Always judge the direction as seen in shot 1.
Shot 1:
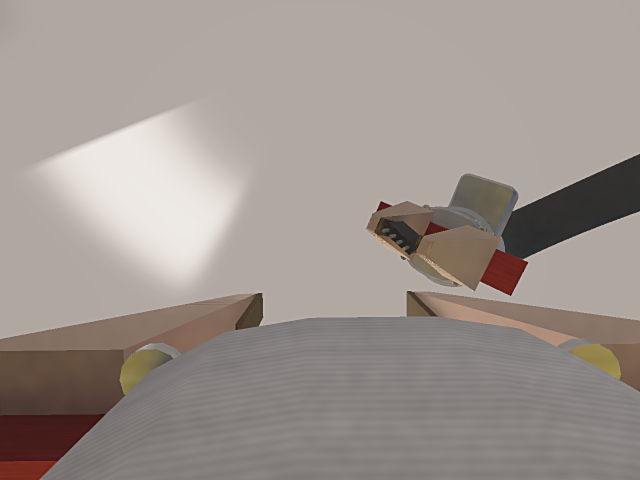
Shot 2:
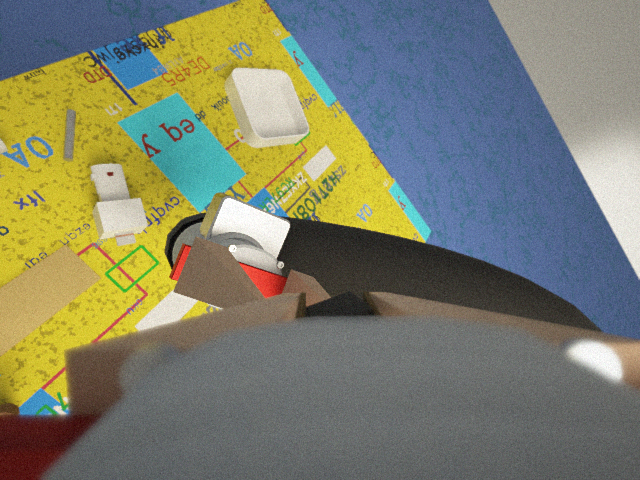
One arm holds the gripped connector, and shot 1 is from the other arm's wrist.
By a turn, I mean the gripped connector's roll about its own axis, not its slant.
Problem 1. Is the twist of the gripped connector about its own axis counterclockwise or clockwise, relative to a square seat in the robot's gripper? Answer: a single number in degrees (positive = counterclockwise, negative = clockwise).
-18
